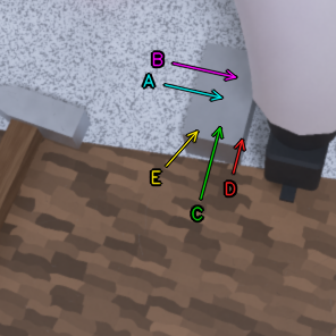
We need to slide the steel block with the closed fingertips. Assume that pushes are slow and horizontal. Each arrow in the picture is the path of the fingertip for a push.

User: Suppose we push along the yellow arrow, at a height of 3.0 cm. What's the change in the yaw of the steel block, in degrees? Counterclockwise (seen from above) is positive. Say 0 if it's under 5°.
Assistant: 0
